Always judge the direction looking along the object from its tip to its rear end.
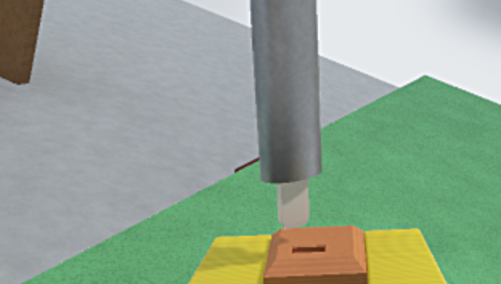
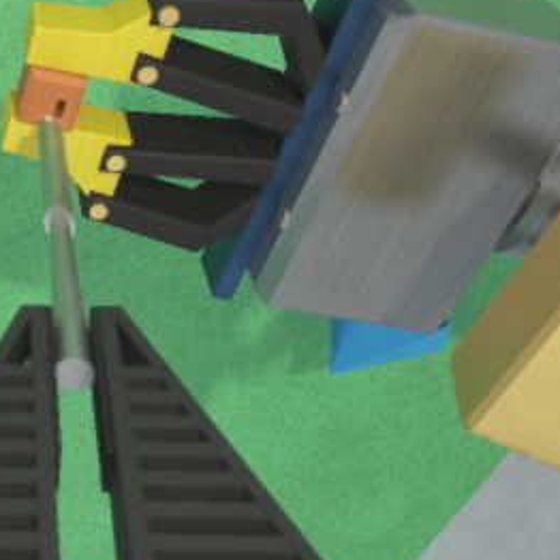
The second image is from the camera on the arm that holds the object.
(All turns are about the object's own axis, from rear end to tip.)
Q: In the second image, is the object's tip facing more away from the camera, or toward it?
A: Away
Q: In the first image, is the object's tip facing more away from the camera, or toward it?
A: Away
